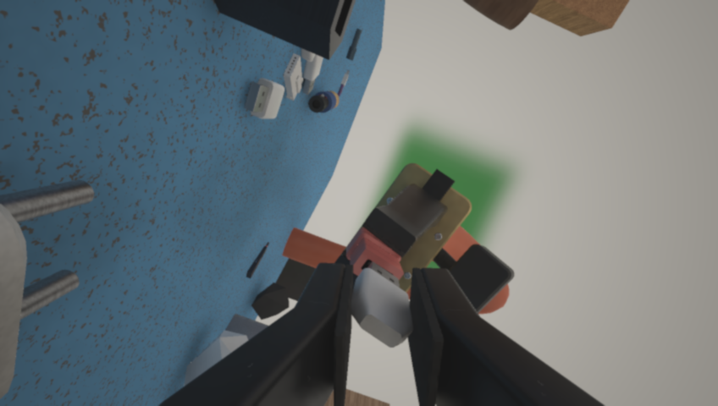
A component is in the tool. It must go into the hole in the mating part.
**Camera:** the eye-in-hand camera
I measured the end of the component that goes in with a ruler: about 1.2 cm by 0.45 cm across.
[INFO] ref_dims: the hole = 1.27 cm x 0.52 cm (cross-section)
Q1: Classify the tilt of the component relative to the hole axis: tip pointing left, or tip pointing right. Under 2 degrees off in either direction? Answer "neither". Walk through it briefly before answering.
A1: Tip at (382,274)
30 mm back along its center line: (381,318)
If it were straight, that would be at (395,324)
The difference has a component of 12.4 px left
At about 3.6 px/mm, that's 12.4 / 3.6 = 3.4 mm
Its rear end leans asin(3.4 / 30) = 7° that way, so its tip points right
Final answer: right
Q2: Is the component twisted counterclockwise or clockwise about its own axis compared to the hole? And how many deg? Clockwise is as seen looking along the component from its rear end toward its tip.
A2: 1 degree counterclockwise
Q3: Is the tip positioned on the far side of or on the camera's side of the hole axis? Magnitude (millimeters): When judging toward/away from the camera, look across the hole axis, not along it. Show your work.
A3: Tip at (382,274), hole at (377,271)
Gap along the axis ≈ 6.2 mm
Pushed straight in, it lands at (380,267)
Its miss has a component of 3.6 px towards the camera
Scale that way ≈ 2.31 px/mm
Offset = 3.6 / 2.31 = 1.6 mm
Final answer: 1.6 mm to the camera's side
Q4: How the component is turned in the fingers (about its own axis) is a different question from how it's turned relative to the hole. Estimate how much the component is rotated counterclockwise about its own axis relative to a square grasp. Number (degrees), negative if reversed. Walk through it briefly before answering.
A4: Across its tip, its midline runs from (369,265) to (395,283)
Square in the fingers, that would run from (366,273) to (398,275)
So it's rolled about 32° clockwise
Final answer: -32
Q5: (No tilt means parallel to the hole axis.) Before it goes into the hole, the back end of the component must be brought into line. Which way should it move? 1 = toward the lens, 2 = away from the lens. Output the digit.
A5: 2
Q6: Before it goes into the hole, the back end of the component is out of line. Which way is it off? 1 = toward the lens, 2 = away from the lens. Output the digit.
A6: 1
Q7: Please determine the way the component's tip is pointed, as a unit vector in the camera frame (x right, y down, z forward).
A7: [0.10, -0.17, 0.98]
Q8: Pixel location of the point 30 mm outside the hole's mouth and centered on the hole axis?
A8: (387,317)
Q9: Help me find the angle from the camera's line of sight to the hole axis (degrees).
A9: 27
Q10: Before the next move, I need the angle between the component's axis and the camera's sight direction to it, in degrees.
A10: 23
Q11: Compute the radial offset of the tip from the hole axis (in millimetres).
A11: 2.3
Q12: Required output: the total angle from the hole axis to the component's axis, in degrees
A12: 8
